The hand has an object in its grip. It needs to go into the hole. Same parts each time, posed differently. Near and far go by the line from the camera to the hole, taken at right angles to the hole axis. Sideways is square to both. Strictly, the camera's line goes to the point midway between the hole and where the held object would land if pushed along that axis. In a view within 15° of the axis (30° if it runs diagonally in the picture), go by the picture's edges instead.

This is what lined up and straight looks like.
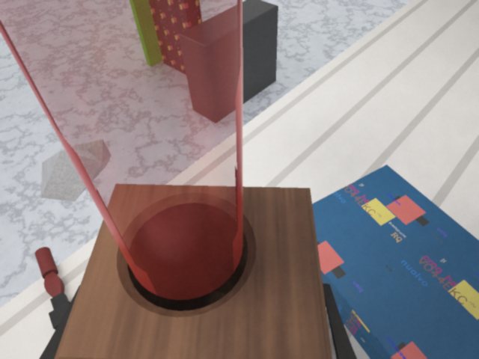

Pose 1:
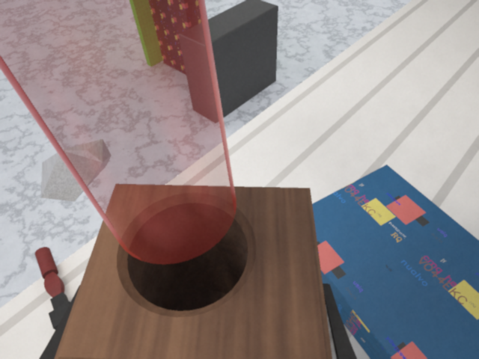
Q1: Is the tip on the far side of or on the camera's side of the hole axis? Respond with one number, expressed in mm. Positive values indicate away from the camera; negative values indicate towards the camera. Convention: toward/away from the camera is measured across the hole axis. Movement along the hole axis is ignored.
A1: 2.7
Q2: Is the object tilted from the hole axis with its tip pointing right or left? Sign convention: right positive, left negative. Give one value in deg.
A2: 4.2
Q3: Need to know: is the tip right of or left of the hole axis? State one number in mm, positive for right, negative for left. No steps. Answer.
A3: -0.4
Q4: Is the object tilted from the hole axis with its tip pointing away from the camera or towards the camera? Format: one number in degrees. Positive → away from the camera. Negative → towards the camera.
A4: -2.2
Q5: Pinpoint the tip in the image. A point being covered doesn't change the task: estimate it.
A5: (176, 210)
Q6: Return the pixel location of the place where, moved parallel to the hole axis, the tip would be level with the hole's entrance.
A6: (183, 238)
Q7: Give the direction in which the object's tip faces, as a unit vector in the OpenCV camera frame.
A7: [0.09, 0.66, 0.75]
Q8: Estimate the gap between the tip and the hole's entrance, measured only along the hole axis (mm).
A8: 11.7 mm

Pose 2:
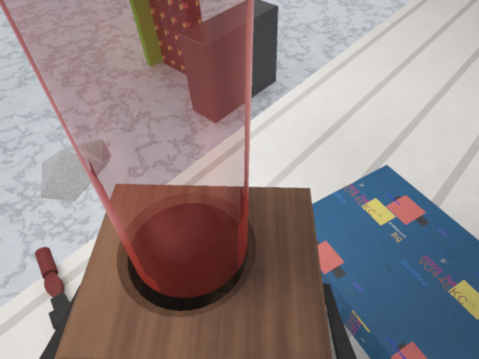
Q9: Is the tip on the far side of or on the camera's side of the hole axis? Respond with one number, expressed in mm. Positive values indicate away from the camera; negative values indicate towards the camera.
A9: -0.4
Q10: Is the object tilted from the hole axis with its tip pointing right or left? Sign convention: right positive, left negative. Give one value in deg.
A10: -0.3
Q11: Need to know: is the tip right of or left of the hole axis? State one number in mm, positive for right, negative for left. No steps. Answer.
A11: 1.0
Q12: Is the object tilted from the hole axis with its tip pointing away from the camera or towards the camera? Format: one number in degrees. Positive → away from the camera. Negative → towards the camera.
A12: 0.0
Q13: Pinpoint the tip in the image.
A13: (190, 243)
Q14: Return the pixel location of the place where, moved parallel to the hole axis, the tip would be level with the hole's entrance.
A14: (191, 247)
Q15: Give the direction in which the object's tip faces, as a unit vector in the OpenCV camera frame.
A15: [0.00, 0.65, 0.76]
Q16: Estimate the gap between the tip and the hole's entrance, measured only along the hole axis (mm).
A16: 1.5 mm

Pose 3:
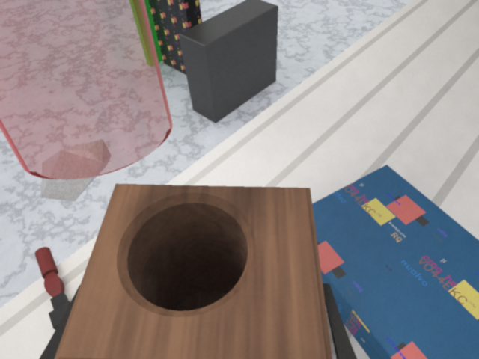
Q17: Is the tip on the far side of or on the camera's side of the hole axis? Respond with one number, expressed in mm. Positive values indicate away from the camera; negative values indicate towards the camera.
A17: 10.1
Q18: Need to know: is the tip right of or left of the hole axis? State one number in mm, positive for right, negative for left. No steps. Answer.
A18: -9.5
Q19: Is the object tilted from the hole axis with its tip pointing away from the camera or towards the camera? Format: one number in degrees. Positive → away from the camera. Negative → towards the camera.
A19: -14.0
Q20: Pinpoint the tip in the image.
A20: (101, 140)
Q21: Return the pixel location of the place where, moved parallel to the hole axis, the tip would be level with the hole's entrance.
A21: (138, 228)
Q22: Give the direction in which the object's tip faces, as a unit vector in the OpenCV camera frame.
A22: [0.09, 0.80, 0.59]
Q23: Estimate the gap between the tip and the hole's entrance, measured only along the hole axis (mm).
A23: 30.1 mm
